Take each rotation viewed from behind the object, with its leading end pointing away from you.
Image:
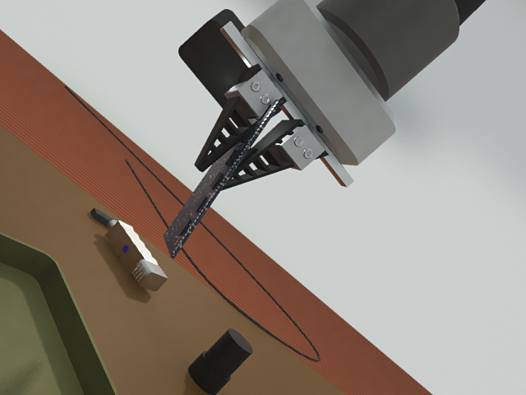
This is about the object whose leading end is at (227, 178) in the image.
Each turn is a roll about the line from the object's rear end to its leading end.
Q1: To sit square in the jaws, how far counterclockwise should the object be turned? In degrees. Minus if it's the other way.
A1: 15
